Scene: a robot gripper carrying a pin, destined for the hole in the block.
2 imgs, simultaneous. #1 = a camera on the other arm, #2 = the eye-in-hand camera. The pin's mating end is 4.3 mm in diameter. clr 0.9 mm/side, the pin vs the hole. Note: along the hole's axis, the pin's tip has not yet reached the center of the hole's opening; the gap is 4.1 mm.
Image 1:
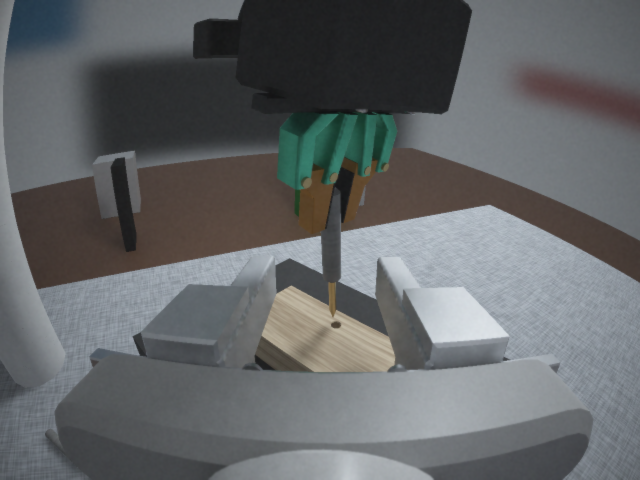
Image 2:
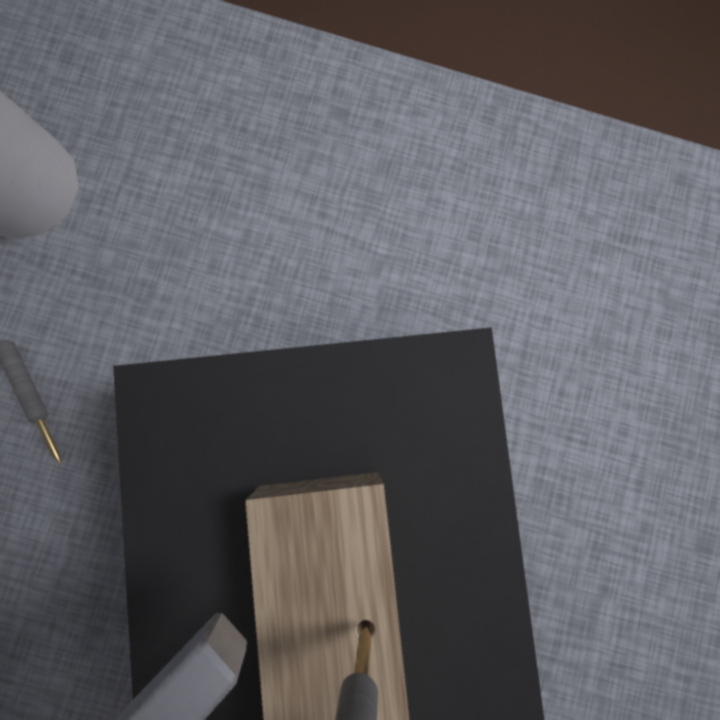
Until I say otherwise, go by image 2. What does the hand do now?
Swing the pin's tail end 6 deg right, pivoting on its tip. Shift the pin 3.0 mm to the far side. Then guide it straight in.
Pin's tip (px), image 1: (332, 317)
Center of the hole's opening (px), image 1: (335, 324)
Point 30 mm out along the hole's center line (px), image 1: (339, 285)
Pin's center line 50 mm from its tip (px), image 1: (331, 248)
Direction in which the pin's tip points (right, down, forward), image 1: [0.04, 0.86, 0.50]
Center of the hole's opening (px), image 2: (365, 629)
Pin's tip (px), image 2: (366, 627)
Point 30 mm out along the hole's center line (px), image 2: (370, 691)
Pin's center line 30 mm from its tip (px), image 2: (359, 689)
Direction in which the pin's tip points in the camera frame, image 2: [0.08, 0.09, 0.99]
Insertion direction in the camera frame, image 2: [-0.03, 0.08, 1.00]
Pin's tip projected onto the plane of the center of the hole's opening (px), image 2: (365, 620)
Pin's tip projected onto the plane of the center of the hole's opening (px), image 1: (332, 322)
